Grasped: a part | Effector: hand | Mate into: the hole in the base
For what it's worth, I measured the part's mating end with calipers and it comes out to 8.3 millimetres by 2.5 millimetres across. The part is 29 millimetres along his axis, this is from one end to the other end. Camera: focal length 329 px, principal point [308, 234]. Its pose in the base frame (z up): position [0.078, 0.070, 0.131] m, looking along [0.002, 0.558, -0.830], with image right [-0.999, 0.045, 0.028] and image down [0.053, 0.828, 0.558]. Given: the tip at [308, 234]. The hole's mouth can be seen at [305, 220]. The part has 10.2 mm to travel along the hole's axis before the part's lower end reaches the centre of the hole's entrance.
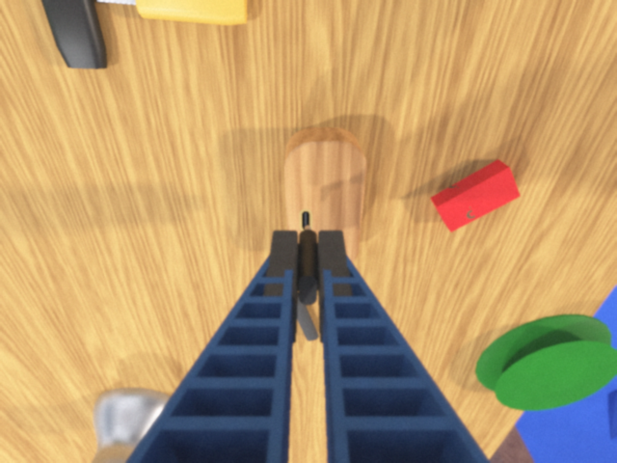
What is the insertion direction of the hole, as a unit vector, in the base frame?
[0.00, 0.00, -1.00]
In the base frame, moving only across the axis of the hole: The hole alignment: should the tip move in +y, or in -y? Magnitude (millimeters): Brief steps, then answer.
Move right ≈ -0.6 mm, along [-1.00, 0.01, 0.00]
Move away from the camera ≈ 0.3 mm, along [0.01, 1.00, 0.00]
y: -0.6 × 0.01 + 0.3 × 1.0 = 0.3 mm
Answer: 0.3 mm +y
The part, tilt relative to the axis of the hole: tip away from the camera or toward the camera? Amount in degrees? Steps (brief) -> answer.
Tip at [308, 234]
20 mm back along its center line: [308, 270]
If it were straight, that would be at [309, 268]
The difference has a component of 1.5 px away from the camera
At about 2.38 px/mm, that's 1.5 / 2.38 = 0.6 mm
Its tail end leans asin(0.6 / 20) = 2° that way, so its tip points toward the camera
Answer: 2° toward
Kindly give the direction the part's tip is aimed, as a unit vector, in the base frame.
[-0.03, -0.03, -1.00]
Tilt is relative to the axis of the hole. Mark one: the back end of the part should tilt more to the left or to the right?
right
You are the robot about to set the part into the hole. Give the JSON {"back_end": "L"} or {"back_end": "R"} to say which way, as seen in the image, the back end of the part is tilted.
{"back_end": "L"}
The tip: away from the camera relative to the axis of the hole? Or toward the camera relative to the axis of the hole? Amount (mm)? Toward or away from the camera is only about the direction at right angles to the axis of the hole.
0.3 mm toward
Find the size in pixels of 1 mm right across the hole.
2.5
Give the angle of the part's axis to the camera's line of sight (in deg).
36
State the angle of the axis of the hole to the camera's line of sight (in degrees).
31
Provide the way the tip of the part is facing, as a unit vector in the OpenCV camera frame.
[0.00, -0.59, 0.81]
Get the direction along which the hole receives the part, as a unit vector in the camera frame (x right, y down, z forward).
[-0.03, -0.56, 0.83]
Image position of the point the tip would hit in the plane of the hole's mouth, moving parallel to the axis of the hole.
[307, 220]
